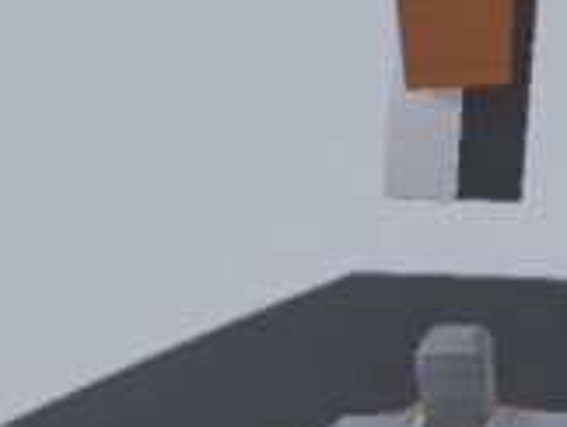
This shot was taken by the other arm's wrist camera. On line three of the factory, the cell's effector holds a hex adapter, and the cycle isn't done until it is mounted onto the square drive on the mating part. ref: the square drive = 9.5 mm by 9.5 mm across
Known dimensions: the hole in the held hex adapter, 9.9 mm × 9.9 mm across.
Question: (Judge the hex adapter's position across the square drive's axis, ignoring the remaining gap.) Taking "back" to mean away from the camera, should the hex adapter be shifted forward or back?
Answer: back
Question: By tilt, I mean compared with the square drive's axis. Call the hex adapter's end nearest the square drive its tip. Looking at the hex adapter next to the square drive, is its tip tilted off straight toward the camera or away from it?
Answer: Its tip is tilted off toward the camera.
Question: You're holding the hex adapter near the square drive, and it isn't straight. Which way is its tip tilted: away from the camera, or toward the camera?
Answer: toward
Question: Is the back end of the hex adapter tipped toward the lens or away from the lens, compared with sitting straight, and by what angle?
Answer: Away from the lens, 7°
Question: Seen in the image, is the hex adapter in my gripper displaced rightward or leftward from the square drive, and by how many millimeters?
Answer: Rightward, 1.0 mm
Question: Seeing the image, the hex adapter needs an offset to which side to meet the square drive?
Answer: The left
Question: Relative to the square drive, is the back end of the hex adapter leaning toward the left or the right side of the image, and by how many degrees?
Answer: Toward the right side, 7 degrees
